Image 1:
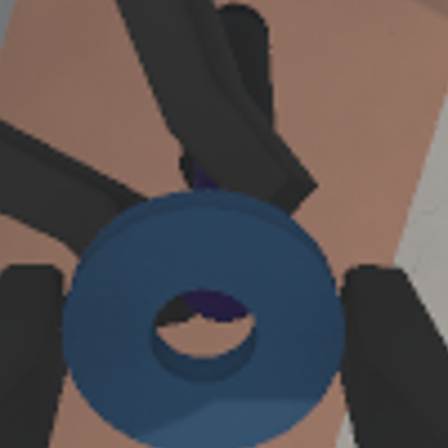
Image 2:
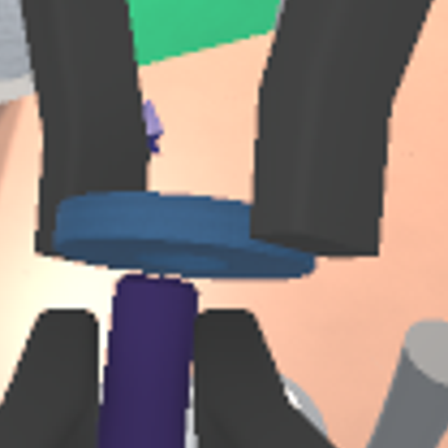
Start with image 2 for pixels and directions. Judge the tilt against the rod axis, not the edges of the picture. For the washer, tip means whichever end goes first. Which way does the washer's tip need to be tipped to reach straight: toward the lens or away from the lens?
Away from the lens, by 2°.
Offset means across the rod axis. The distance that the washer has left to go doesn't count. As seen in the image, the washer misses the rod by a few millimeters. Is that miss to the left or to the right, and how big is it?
To the right, 3 mm
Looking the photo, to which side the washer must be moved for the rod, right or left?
Left
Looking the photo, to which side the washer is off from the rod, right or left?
Right
